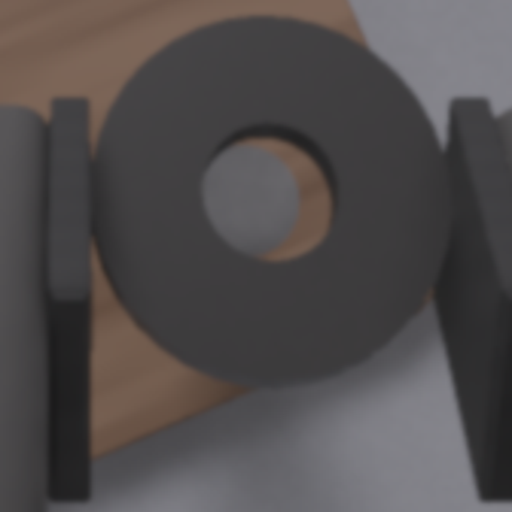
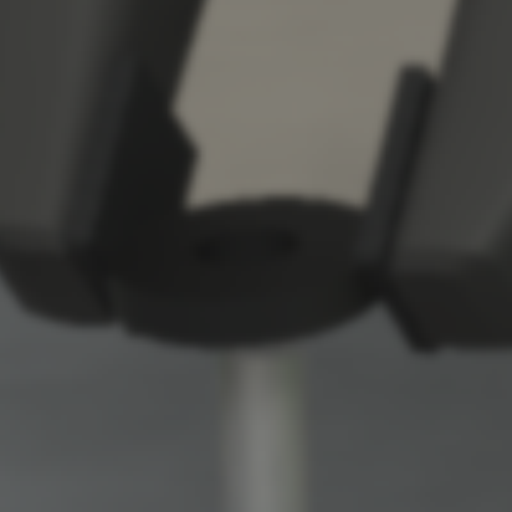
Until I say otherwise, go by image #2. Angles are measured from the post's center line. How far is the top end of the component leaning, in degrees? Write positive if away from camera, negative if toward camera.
-10.9°

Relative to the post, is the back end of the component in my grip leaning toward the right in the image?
No

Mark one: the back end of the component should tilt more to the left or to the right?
right

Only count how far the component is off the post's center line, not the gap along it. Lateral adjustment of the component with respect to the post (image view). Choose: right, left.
Right

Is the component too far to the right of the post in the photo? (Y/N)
N
